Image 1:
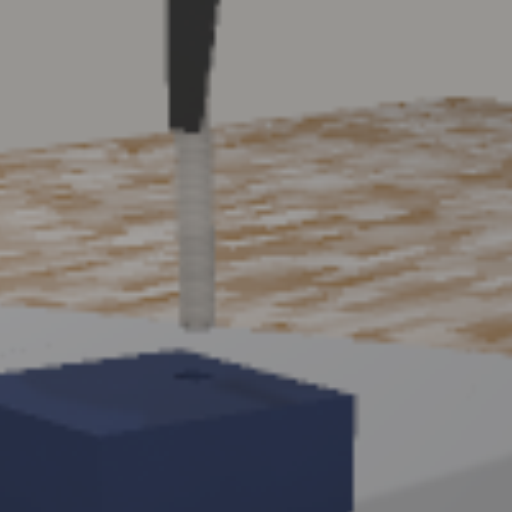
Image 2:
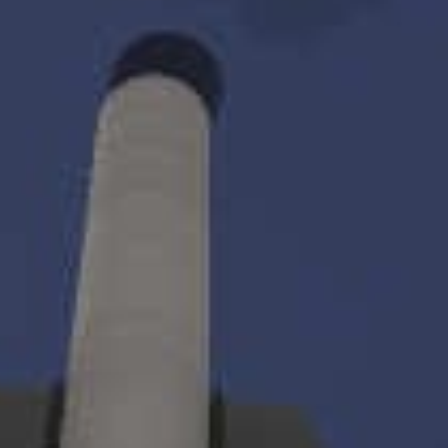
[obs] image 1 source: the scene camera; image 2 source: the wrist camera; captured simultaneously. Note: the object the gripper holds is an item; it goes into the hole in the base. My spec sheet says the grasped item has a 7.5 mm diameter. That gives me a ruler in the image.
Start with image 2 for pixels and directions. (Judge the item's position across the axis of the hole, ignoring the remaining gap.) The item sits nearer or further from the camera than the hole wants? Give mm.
Nearer, 0.6 mm.
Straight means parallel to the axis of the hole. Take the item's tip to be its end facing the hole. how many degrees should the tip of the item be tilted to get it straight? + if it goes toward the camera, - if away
-3.3°
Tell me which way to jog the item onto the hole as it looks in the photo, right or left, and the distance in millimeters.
Right, 0.7 millimeters
